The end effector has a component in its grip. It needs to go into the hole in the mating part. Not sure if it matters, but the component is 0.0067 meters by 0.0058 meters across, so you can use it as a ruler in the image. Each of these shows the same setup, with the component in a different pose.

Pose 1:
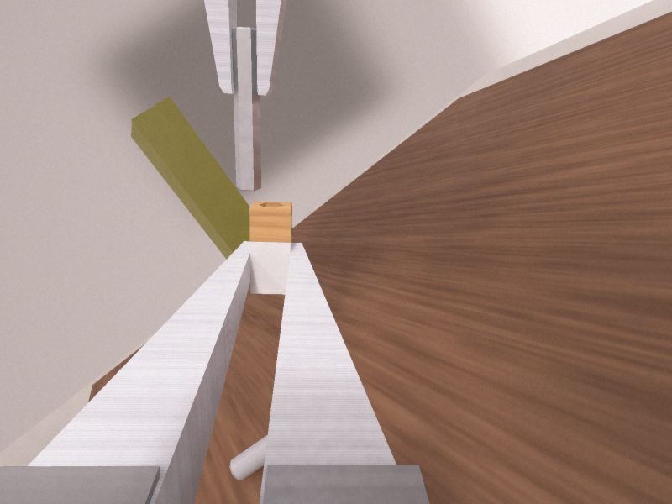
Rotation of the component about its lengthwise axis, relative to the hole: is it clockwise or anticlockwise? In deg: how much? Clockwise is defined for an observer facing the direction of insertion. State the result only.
0 degrees
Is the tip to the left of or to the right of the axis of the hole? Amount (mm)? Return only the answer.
left, 6.1 mm
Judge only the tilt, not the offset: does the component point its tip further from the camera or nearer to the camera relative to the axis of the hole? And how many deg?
further, 5 degrees
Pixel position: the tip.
x=248, y=188
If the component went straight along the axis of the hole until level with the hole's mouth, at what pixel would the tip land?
x=249, y=202

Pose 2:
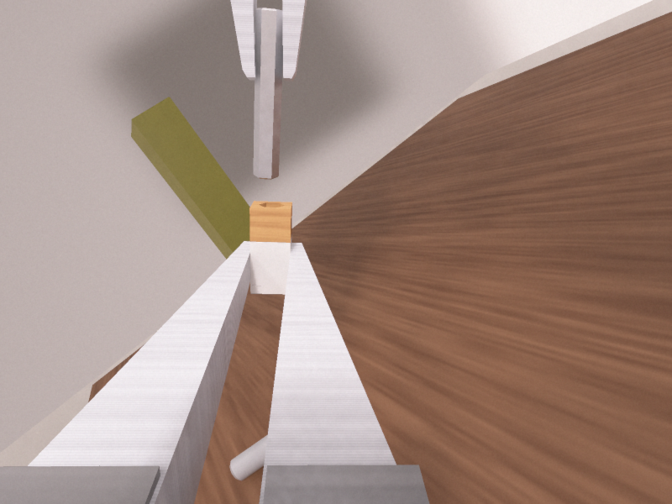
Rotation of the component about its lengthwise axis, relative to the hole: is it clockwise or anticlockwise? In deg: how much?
0 degrees
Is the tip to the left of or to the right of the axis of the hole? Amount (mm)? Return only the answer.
left, 1.6 mm
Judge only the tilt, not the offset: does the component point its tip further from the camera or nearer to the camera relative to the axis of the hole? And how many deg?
further, 7 degrees
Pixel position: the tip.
x=265, y=176
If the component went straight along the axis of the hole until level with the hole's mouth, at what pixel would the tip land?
x=265, y=204

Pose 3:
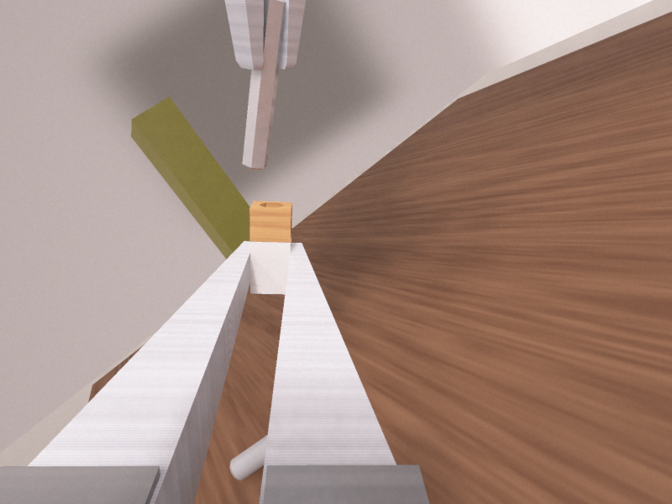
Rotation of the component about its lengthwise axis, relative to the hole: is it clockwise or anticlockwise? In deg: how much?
anticlockwise, 20 degrees
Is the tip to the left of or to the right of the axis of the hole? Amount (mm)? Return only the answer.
left, 4.5 mm
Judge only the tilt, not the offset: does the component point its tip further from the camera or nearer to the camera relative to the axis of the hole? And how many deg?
further, 10 degrees
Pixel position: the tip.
x=254, y=166
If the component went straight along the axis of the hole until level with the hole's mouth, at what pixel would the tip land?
x=255, y=204

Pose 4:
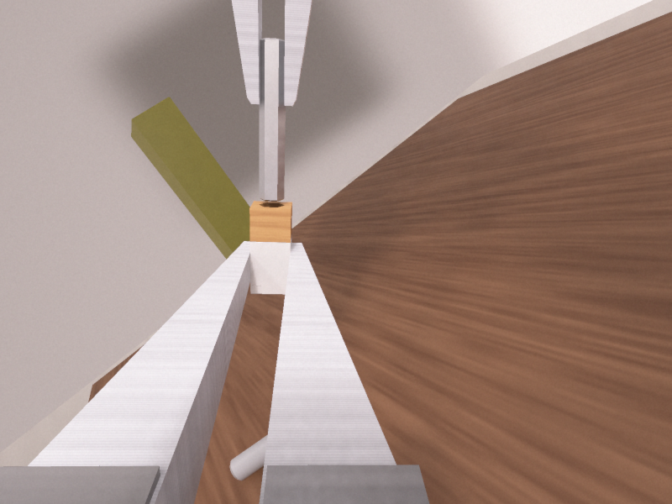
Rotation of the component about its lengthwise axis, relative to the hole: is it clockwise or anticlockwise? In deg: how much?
0 degrees
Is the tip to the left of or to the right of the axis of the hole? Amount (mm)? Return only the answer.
0.0 mm
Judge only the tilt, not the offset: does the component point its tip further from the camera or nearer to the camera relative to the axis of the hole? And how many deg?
0 degrees
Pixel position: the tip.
x=271, y=199
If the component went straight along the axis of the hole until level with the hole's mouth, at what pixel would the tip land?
x=271, y=205
